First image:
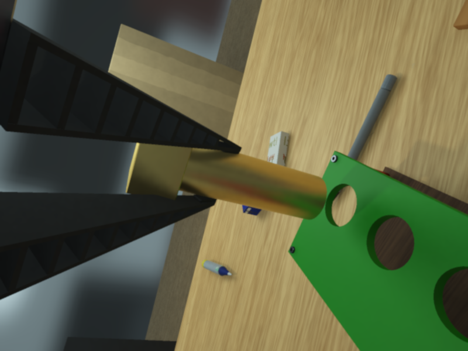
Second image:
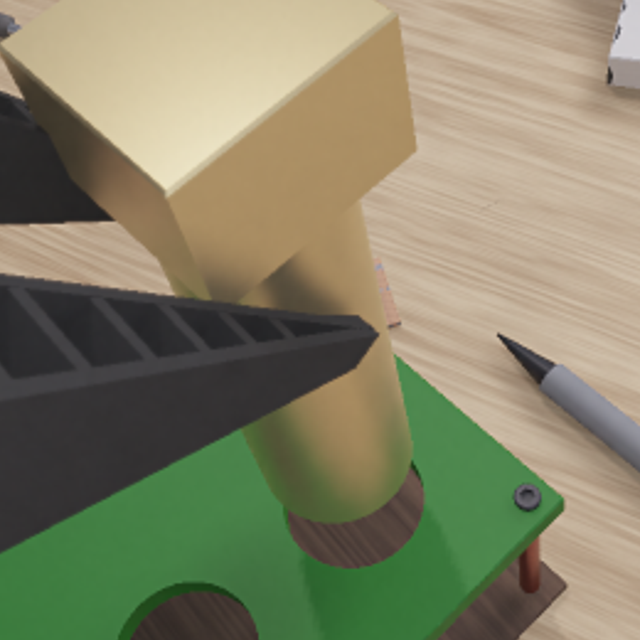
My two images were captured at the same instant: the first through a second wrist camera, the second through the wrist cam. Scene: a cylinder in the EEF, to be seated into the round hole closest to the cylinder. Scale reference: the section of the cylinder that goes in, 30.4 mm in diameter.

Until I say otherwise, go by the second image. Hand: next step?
It's lined up and straight, so slide it straight in.
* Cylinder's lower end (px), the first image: [311, 197]
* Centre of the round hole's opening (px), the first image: [339, 204]
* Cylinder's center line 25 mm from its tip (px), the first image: [280, 189]
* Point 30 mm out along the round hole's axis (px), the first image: [305, 195]
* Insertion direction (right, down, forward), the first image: [0.90, 0.24, 0.36]
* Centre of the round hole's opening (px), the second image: [352, 498]
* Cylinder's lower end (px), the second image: [336, 450]
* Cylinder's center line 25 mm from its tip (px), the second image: [316, 392]
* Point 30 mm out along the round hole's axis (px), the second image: [332, 439]
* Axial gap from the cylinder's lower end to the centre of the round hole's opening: 2.5 cm
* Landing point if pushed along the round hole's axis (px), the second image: [352, 498]
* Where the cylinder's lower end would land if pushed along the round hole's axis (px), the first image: [339, 204]

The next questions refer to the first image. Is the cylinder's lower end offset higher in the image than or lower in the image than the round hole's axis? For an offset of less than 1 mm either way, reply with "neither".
neither
